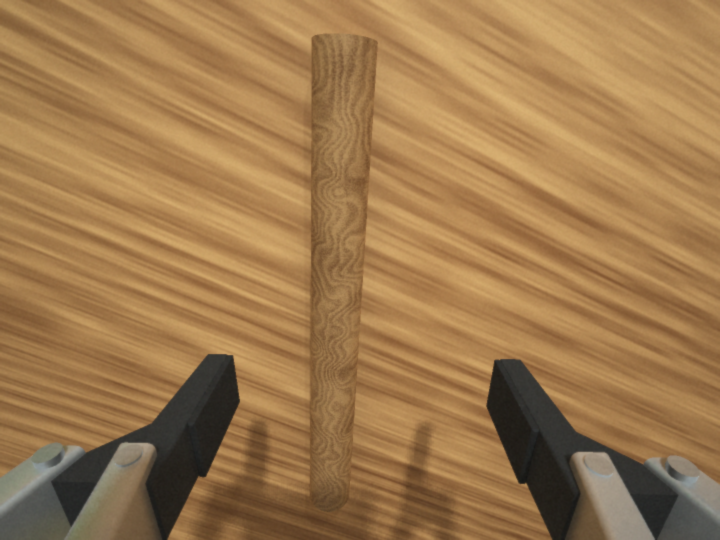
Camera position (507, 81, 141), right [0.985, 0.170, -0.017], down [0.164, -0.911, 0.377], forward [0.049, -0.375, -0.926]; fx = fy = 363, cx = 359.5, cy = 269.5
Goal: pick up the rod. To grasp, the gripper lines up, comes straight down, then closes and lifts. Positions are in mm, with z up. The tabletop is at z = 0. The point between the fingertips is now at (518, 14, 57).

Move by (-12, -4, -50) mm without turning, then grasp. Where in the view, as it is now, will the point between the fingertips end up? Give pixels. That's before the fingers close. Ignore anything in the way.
(333, 304)

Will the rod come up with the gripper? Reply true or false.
true

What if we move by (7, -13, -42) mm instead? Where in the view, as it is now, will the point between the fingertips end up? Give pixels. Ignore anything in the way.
(374, 342)

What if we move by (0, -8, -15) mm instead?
(359, 368)
